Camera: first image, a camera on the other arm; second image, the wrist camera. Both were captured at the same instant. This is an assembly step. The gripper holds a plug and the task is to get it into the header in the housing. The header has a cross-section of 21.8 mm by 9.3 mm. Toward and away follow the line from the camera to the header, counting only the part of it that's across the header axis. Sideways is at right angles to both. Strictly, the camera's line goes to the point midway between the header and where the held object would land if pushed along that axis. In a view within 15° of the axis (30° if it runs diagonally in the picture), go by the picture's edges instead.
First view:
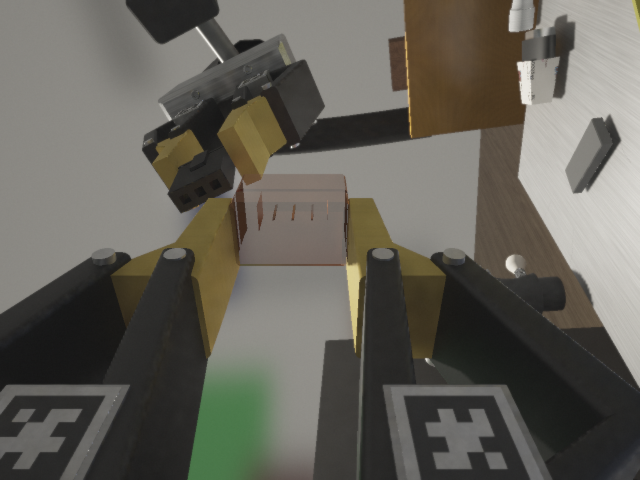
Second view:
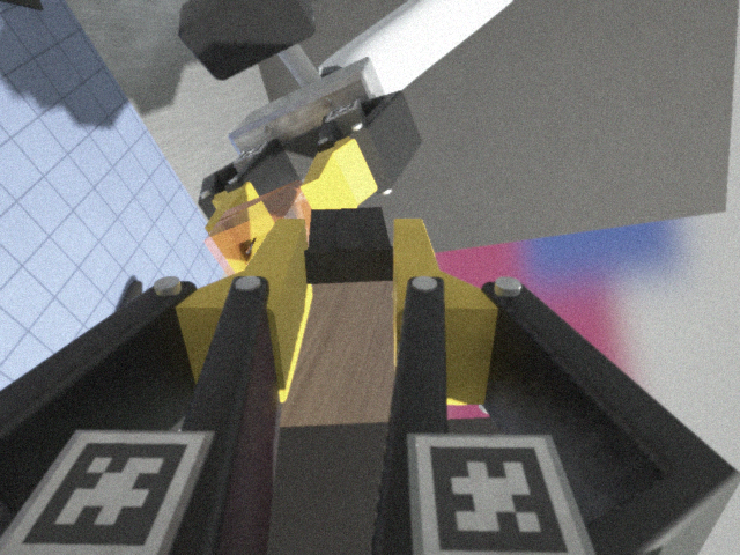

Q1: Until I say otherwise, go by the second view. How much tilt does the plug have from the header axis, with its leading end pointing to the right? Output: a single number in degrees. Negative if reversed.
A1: -6
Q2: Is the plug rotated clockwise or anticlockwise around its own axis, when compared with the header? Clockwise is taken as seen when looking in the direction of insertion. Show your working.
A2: Across its leading end, its midline runs from x=312, y=222 to x=381, y=219
Matched to the header, that would run from x=316, y=234 to x=378, y=206
So it's rolled about 24° clockwise
Final answer: clockwise
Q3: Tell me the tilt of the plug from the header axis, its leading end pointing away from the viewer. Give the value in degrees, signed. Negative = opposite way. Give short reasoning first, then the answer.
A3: Leading end at x=346, y=220
20 mm back along its center line: x=349, y=250
If it were straight, that would be at x=339, y=253
The difference has a component of 6.1 px toward the viewer
At about 3.22 px/mm, that's 6.1 / 3.22 = 1.9 mm
Its tail end leans asin(1.9 / 20) = 5° that way, so its leading end points away from the viewer
Final answer: +5
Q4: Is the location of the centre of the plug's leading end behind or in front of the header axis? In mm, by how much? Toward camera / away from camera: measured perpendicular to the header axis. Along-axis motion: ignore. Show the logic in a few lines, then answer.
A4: The second view: leading end at x=346, y=220, header at x=261, y=248
The first view: leading end at x=200, y=191, header at x=294, y=203
Let g be the gap along the axis, d the offset away from the second view's camera, and s the offset to the right in the second view
s ≈ 22.2 mm
In the second view it looks -19.0 mm out along the axis: 0.55 g + 0.83 d - 0.1 s = -19.0
In the first view it looks -0.4 mm out along the axis: 0.42 g - 0.52 d - 0.74 s = -0.4
Solving: g = 7.2 mm, d = -25.0 mm
Final answer: in front, 25.0 mm
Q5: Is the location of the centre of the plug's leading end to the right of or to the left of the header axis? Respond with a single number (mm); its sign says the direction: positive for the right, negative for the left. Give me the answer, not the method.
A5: +22.2
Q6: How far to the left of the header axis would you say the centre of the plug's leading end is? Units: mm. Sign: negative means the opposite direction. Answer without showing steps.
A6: -22.2
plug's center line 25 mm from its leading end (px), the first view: x=207, y=168
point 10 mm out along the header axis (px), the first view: x=296, y=192
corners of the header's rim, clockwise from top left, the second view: x=226, y=248, x=282, y=226, x=296, y=249, x=241, y=270
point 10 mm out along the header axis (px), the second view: x=253, y=264
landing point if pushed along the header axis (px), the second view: x=349, y=210
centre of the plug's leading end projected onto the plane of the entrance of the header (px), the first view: x=194, y=200
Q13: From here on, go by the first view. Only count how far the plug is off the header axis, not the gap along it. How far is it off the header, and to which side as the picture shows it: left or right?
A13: 31.1 mm to the left
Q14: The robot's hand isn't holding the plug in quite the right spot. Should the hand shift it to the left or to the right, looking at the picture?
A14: It should shift it to the right.
